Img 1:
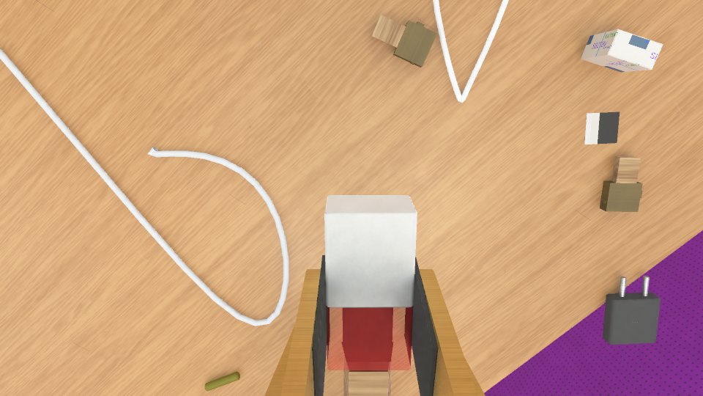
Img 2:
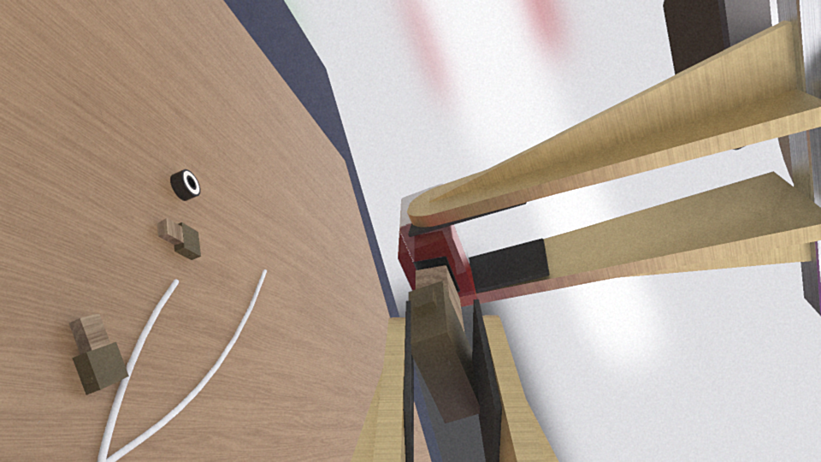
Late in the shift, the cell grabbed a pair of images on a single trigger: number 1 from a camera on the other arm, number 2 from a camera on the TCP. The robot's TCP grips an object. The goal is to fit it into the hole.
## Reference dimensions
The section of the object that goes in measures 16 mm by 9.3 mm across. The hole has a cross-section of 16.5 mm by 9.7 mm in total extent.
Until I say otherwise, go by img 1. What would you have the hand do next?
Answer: It's lined up and straight, so push it straight in.
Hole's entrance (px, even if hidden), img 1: (367, 351)
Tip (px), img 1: (368, 362)
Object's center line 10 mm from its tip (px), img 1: (367, 388)
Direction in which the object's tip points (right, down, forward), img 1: [0.00, -0.96, -0.28]
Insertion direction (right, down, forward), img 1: [0.00, -0.96, -0.28]
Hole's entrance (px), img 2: (438, 279)
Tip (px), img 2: (438, 285)
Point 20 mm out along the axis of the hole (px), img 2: (441, 314)
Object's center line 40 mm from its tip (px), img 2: (445, 370)
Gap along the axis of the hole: 0.0041 m
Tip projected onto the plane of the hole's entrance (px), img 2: (438, 279)
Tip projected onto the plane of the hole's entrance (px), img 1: (368, 351)
